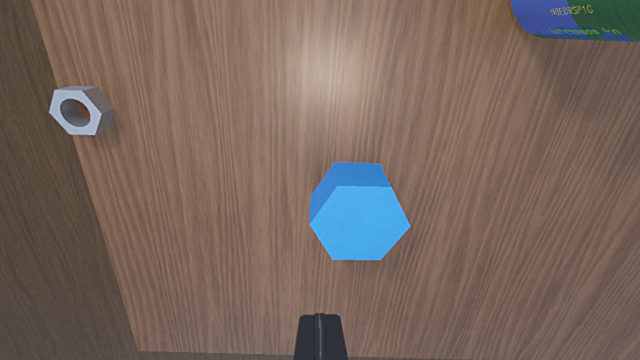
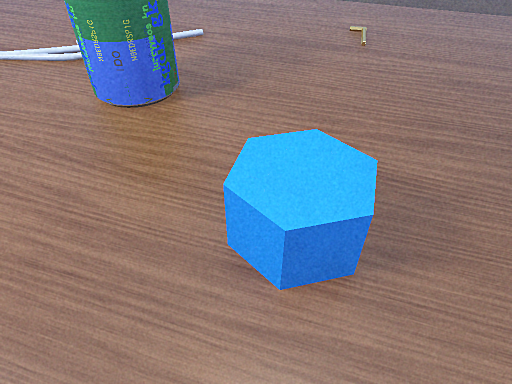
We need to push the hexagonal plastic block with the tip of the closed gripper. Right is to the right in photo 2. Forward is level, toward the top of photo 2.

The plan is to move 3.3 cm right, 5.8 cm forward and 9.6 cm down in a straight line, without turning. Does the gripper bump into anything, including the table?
No.
